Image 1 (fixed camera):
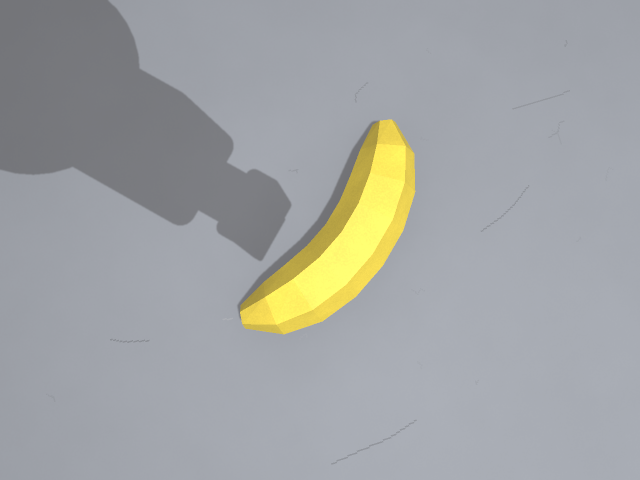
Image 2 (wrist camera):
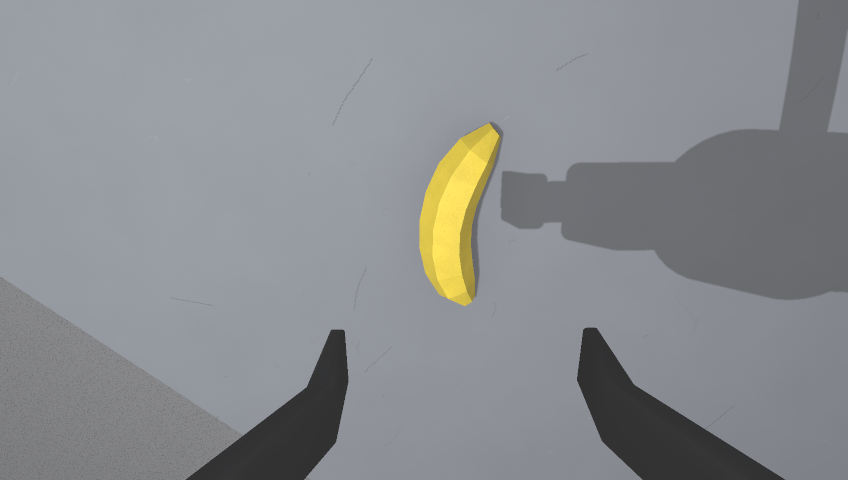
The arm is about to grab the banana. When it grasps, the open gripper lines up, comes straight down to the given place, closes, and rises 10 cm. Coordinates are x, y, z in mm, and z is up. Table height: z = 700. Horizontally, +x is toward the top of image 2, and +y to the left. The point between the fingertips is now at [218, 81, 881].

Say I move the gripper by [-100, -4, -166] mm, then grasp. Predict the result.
The fingers miss it, and close on air.

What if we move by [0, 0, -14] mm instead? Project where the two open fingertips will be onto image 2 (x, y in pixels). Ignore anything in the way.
[352, 328] and [567, 327]

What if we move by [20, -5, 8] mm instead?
[356, 310] and [616, 308]

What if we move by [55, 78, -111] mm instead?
[189, 93] and [342, 92]

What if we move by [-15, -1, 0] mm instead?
[352, 400] and [576, 399]

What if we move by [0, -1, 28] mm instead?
[334, 429] and [615, 428]

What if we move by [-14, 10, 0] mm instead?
[314, 397] and [539, 396]
